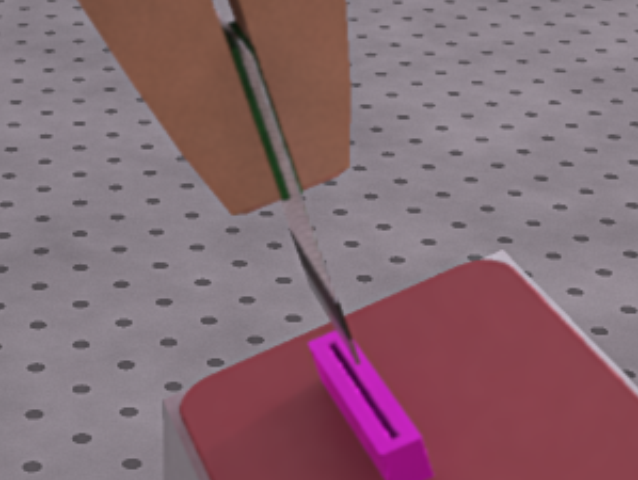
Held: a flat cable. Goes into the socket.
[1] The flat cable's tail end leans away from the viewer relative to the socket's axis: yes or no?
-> yes
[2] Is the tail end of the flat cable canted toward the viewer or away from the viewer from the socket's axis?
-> away
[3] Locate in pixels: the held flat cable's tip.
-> (333, 322)
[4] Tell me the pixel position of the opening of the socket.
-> (361, 387)
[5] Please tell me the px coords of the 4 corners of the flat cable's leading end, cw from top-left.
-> (310, 287), (313, 286), (359, 361), (355, 363)
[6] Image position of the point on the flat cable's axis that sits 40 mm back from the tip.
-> (244, 69)
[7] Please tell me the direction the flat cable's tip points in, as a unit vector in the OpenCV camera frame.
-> [0.34, 0.83, 0.44]
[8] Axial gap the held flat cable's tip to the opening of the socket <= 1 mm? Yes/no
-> no
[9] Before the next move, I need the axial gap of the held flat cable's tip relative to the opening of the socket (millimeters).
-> 12.4 mm
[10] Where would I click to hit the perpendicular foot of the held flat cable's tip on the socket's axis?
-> (337, 320)
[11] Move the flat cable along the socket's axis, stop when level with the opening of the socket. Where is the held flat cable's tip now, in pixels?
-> (357, 389)
